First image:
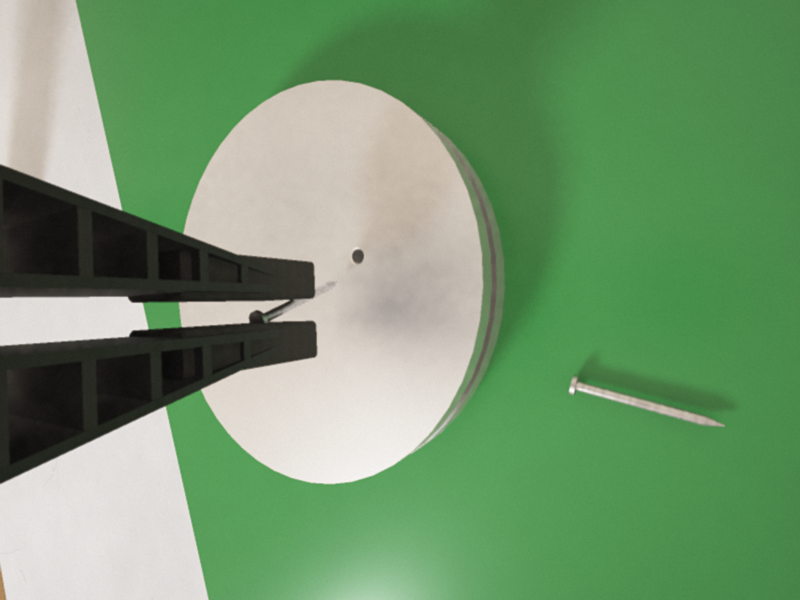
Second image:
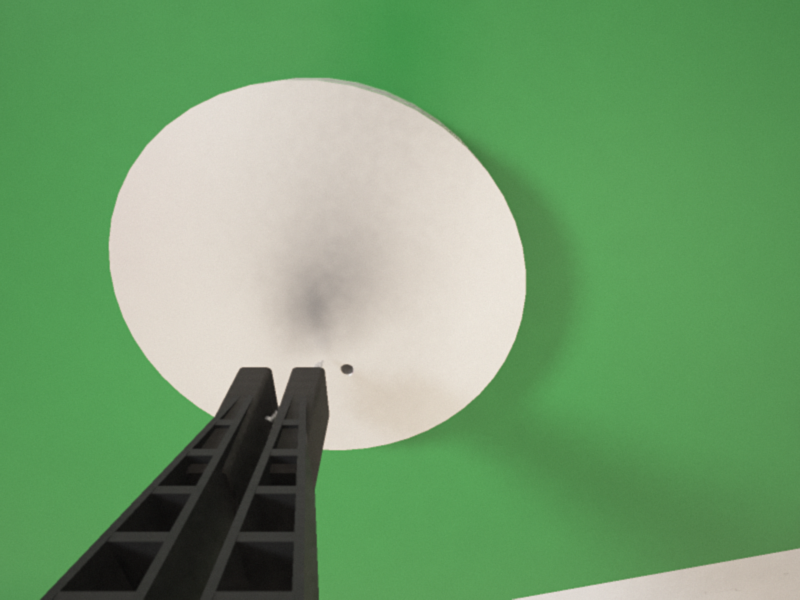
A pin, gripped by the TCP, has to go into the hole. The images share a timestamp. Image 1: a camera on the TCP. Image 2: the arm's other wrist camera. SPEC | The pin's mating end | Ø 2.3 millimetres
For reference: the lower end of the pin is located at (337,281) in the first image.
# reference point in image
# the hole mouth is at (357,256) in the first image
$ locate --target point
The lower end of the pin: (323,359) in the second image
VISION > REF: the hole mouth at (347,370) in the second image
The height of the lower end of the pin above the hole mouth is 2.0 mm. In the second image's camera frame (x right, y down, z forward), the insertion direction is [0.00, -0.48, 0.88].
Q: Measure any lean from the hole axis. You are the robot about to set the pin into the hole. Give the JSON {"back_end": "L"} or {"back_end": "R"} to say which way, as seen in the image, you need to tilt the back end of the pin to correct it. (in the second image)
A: {"back_end": "R"}
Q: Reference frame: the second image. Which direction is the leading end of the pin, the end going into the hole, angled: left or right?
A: right
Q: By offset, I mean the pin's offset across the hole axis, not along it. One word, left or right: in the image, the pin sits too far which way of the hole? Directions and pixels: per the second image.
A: left
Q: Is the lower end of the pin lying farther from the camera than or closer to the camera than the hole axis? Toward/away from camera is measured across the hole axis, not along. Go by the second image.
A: Closer
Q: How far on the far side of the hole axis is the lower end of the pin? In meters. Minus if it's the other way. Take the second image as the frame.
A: -0.0038
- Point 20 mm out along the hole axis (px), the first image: (307,249)
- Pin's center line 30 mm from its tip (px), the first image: (259,320)
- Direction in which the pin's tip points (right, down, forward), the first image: [0.49, -0.34, 0.81]
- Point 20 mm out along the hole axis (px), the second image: (339,413)
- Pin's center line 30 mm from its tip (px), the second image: (268,424)
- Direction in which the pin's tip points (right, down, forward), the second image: [0.33, -0.44, 0.83]
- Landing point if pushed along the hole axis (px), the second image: (324,356)
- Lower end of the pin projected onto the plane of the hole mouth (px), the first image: (342,281)
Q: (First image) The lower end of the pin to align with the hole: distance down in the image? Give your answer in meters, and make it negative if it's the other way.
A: -0.0076
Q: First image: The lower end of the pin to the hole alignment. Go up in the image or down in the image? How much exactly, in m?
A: Up, 0.0076 m
